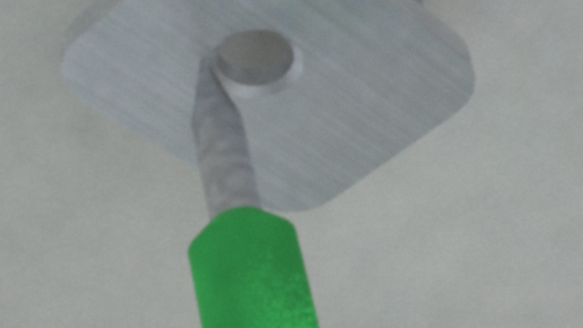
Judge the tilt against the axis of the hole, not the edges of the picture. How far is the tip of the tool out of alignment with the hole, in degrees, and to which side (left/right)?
7 degrees, left

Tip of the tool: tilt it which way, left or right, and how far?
7° to the right

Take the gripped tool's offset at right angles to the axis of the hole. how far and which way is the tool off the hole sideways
4.4 mm left

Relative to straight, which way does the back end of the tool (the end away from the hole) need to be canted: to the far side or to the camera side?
Camera side

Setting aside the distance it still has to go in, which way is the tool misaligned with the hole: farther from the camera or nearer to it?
Nearer

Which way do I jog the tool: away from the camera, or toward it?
away
